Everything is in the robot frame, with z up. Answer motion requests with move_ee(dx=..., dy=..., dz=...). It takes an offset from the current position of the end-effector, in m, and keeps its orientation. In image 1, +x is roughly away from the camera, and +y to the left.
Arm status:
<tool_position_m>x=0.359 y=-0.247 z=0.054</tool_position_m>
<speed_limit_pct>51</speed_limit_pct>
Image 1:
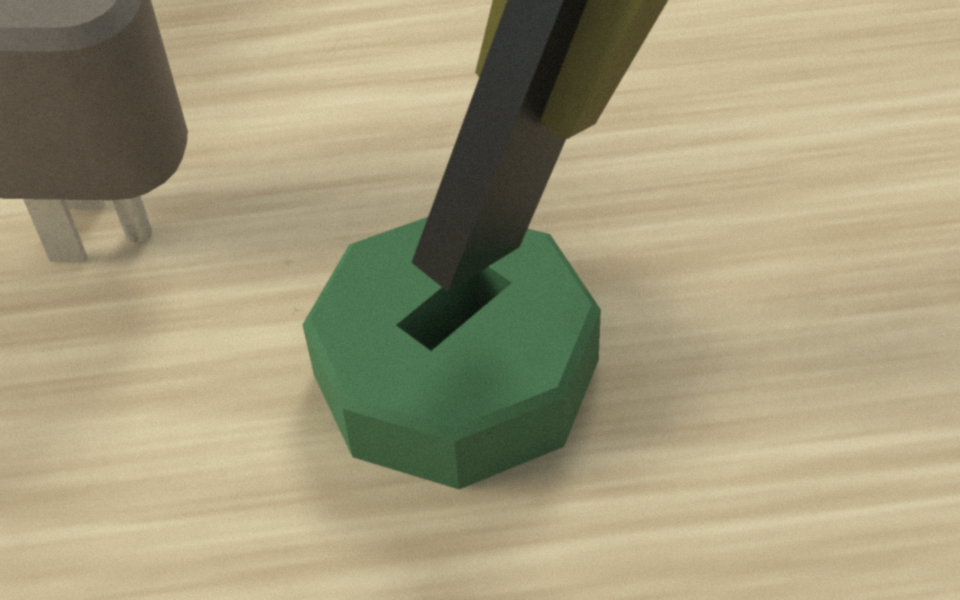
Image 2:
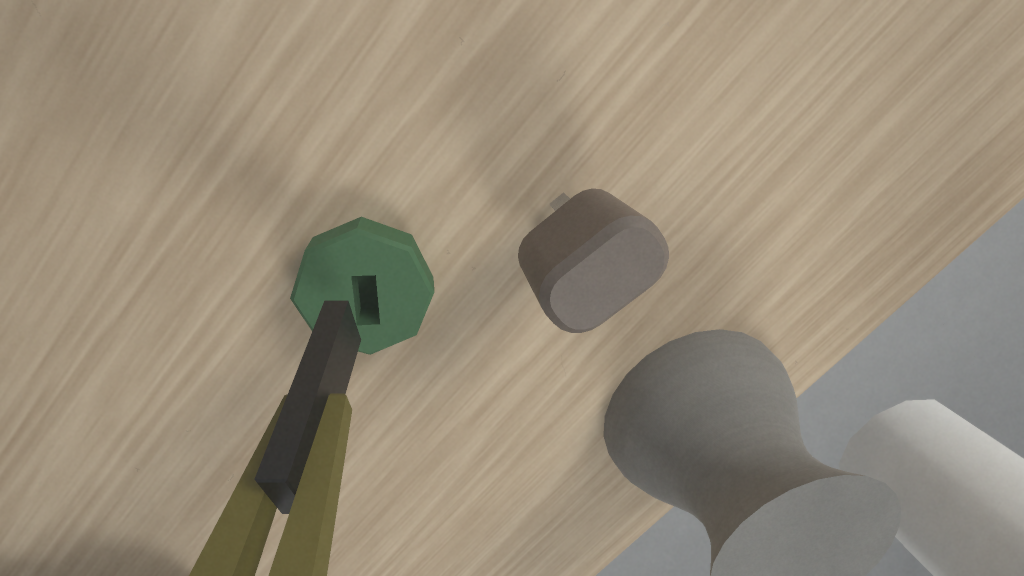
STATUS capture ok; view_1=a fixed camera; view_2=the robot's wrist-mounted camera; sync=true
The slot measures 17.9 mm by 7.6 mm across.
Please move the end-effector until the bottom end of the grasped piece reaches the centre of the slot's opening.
move_ee(dx=0.004, dy=0.003, dz=-0.015)
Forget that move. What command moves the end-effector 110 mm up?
move_ee(dx=0.000, dy=0.000, dz=0.110)
